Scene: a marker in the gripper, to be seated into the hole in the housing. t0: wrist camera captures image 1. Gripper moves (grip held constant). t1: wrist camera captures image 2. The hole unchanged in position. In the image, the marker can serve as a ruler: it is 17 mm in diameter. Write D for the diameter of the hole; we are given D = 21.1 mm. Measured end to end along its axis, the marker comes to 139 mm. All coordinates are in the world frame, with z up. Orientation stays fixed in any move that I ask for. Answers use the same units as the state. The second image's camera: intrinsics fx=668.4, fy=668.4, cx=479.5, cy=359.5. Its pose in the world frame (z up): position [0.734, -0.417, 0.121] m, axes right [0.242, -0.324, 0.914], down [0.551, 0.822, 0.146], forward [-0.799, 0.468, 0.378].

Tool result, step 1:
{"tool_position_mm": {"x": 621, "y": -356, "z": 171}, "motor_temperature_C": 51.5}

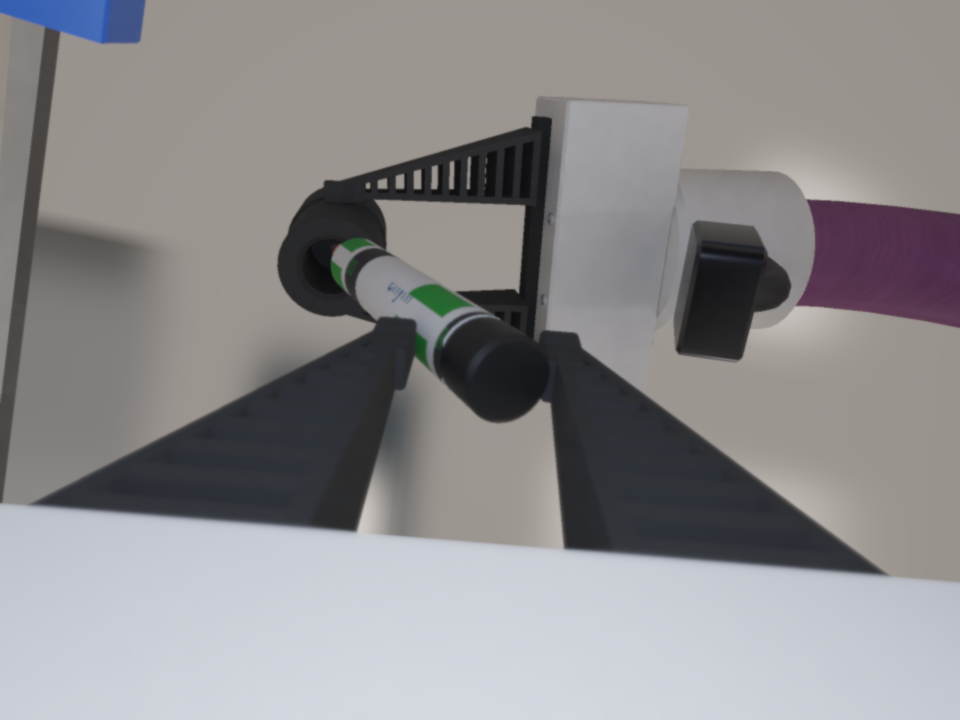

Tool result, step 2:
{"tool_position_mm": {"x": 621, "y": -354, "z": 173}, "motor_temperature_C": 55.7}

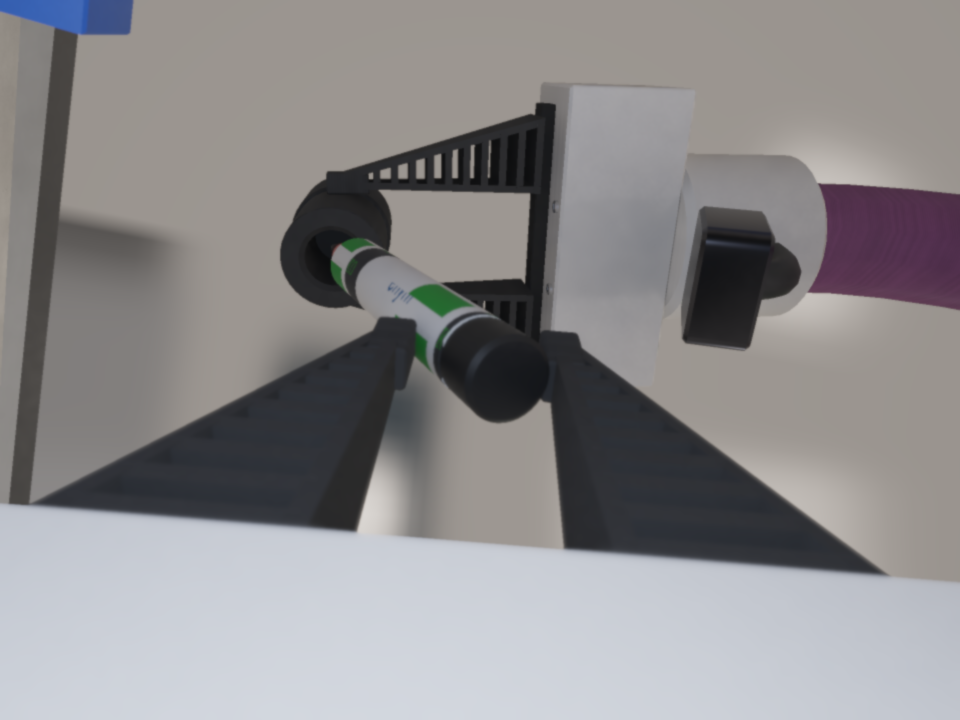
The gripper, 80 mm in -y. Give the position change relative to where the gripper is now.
{"x": 0, "y": -80, "z": 0}

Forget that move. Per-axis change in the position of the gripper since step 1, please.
{"x": 0, "y": 2, "z": 2}

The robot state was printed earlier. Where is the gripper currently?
{"x": 621, "y": -354, "z": 173}
